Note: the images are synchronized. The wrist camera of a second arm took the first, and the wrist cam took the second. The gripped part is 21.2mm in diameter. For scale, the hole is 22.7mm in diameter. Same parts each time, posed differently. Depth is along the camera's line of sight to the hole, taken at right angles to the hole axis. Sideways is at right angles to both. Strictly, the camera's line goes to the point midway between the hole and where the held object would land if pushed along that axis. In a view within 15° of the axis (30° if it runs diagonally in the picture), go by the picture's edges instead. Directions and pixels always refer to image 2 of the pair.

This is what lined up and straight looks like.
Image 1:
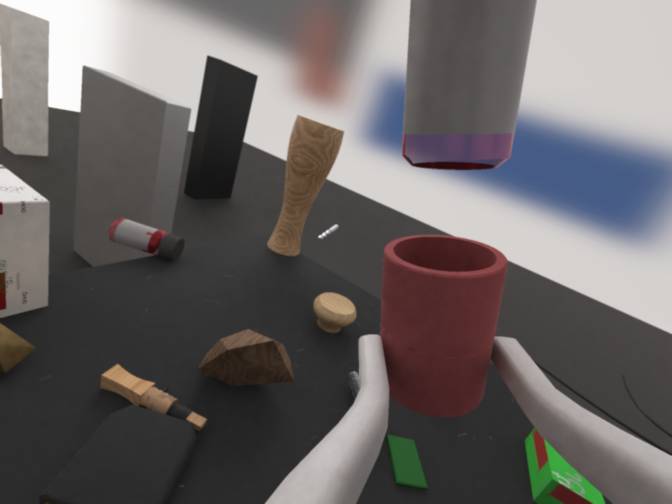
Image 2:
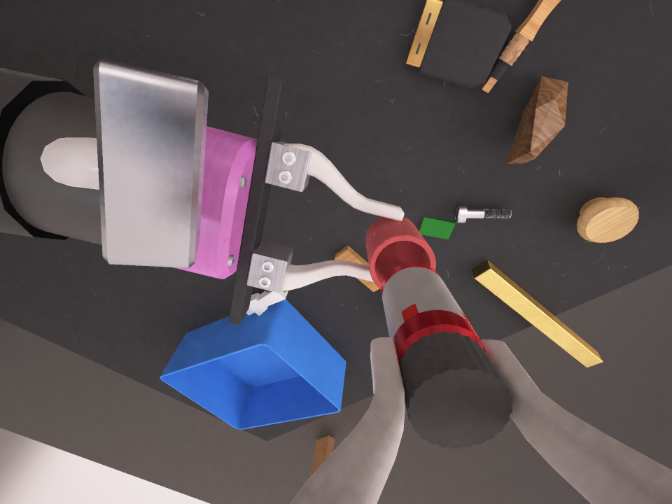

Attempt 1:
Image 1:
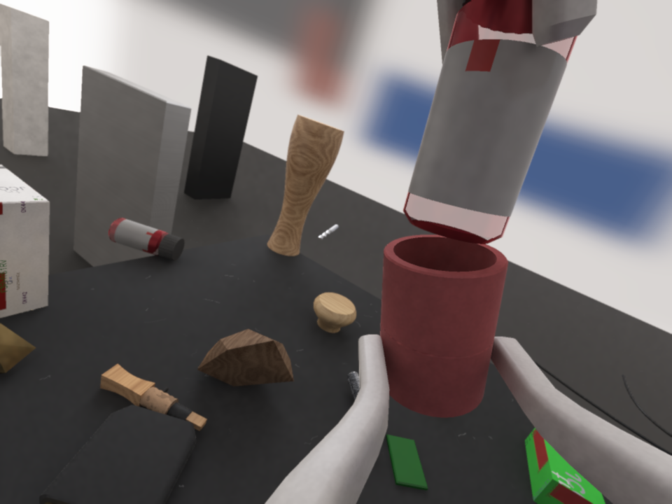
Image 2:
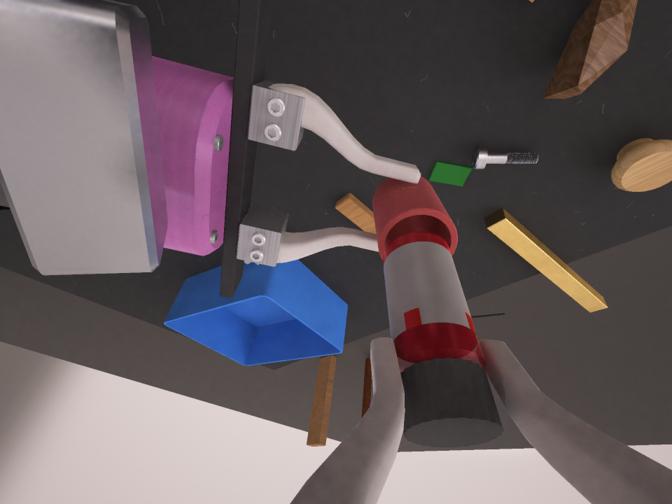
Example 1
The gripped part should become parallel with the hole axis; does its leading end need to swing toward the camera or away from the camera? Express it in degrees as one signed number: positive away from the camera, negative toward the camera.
12
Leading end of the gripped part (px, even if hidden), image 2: (414, 251)
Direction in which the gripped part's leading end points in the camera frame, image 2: [0.03, -0.70, 0.71]

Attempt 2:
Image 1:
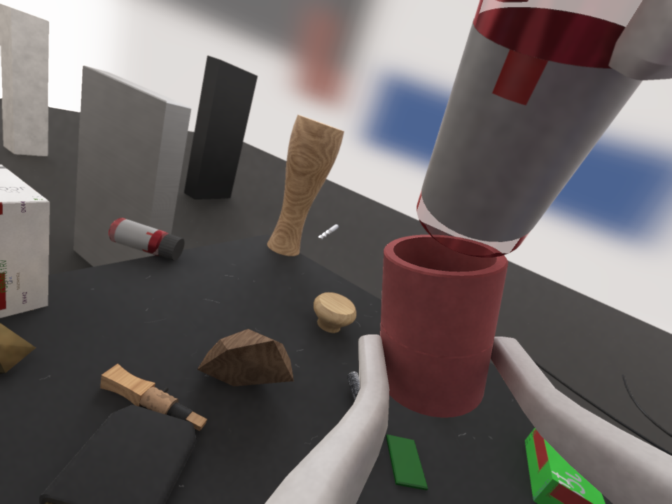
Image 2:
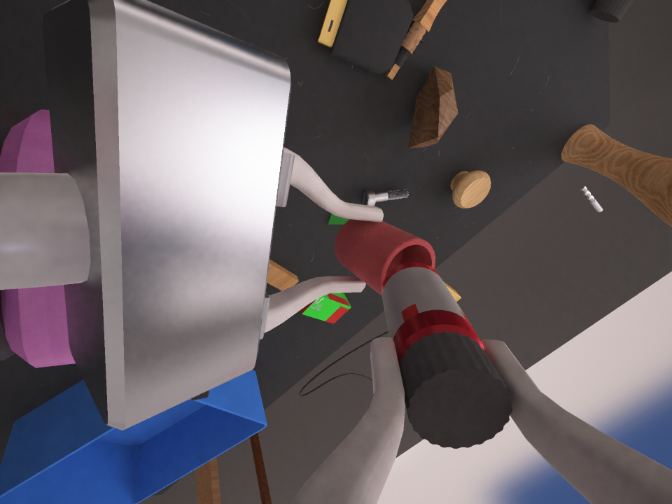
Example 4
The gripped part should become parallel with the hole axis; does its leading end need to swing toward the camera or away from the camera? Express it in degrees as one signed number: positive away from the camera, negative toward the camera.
-27
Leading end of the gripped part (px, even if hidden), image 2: (410, 287)
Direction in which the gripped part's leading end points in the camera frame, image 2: [0.05, -0.33, 0.94]

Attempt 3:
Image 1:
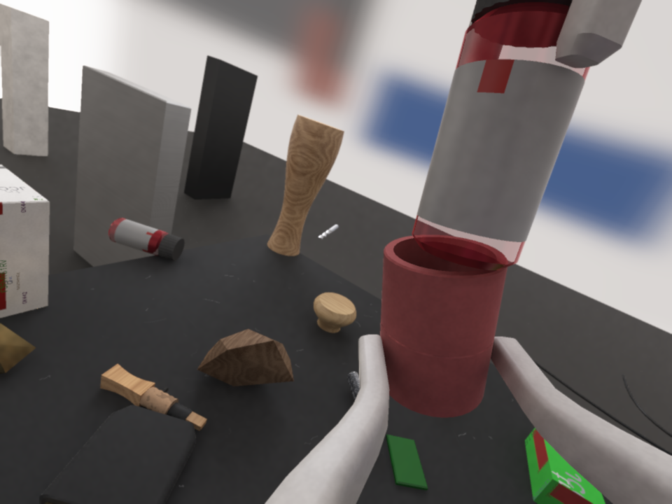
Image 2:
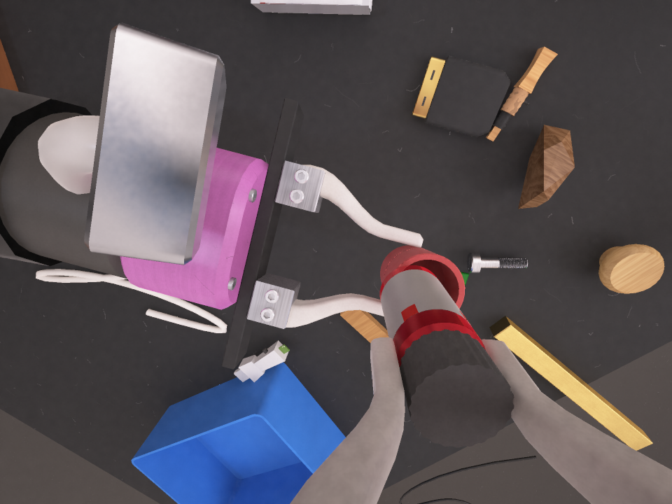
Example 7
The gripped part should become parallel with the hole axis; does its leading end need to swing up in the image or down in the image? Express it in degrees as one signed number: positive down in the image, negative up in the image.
12
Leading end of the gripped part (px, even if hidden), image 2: (409, 291)
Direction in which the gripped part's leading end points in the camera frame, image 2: [0.03, -0.29, 0.96]
